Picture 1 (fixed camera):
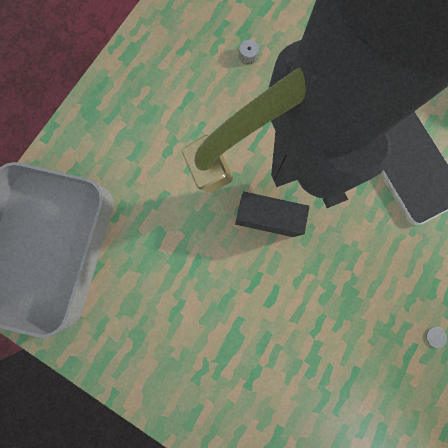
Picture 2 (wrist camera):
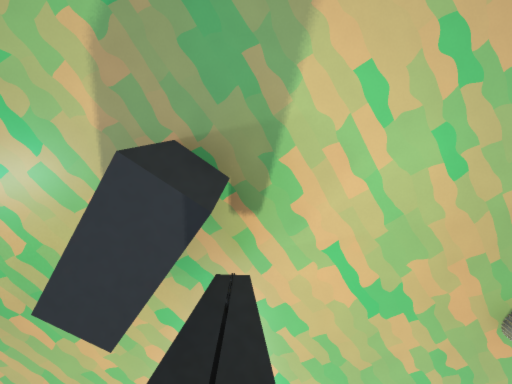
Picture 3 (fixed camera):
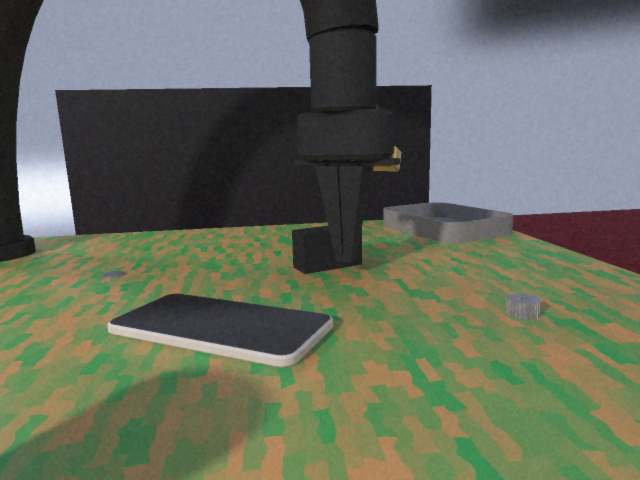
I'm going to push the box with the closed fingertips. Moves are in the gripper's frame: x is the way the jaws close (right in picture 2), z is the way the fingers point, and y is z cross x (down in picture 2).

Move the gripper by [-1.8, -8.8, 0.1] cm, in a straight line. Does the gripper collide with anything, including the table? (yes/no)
yes

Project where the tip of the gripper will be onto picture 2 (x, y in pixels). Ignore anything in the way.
[182, 82]

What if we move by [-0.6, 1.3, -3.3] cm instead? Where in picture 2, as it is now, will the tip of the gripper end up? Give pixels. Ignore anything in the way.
[205, 377]

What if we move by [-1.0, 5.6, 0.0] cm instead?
[215, 365]

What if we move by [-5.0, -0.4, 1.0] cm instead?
[139, 261]
